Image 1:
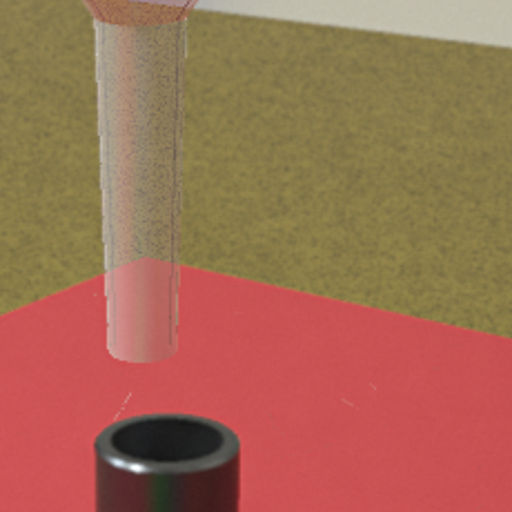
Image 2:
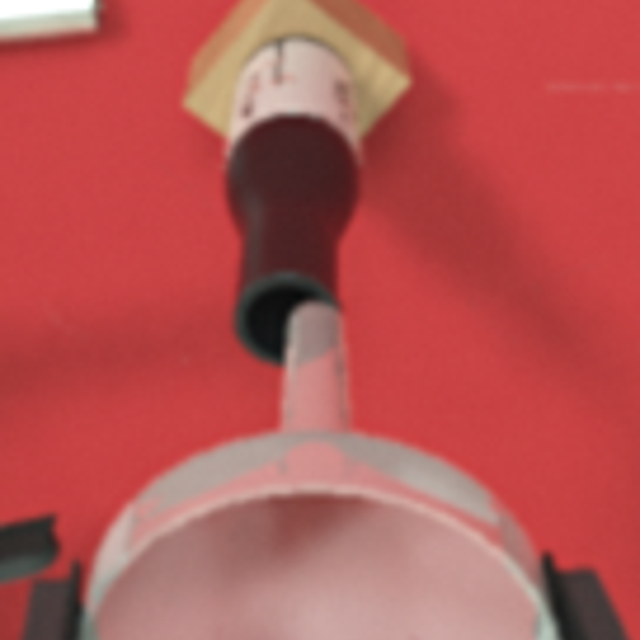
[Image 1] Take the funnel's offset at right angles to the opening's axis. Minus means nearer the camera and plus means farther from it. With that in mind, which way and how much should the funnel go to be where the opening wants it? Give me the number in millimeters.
-5.8 mm

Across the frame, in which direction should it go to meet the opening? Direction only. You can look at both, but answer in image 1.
right

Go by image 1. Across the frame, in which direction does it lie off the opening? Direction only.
left

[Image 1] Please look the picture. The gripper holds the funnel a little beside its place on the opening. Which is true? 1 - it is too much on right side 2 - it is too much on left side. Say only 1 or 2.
2
